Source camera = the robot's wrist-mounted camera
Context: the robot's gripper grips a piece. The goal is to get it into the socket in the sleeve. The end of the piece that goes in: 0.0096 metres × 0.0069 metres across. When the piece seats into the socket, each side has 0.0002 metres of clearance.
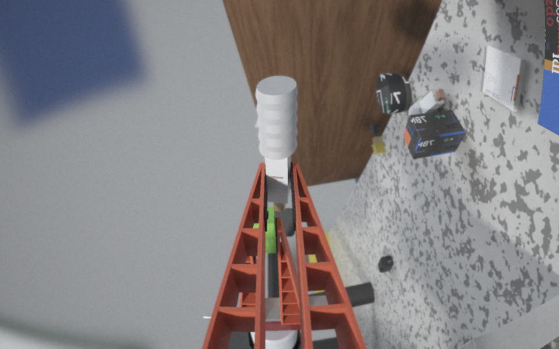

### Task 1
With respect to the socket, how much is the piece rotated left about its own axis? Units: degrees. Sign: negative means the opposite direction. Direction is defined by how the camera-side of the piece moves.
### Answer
9
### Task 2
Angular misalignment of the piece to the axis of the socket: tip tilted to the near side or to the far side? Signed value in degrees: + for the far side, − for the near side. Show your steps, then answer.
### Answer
Tip at (279, 205)
50 mm back along its center line: (278, 133)
If it were straight, that would be at (277, 125)
The difference has a component of 6.3 px to the near side
At about 0.63 px/mm, that's 6.3 / 0.63 = 10.0 mm
Its tail end leans asin(10.0 / 50) = 12° that way, so its tip points to the far side
Final answer: 12
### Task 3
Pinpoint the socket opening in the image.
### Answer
(262, 215)
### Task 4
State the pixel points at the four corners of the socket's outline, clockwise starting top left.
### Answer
(256, 210), (268, 210), (268, 219), (255, 220)
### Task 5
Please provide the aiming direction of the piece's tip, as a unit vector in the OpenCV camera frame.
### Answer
[0.02, 0.78, 0.63]
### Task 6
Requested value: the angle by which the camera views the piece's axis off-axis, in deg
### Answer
45 deg
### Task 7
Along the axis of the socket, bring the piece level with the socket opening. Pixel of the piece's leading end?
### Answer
(280, 214)
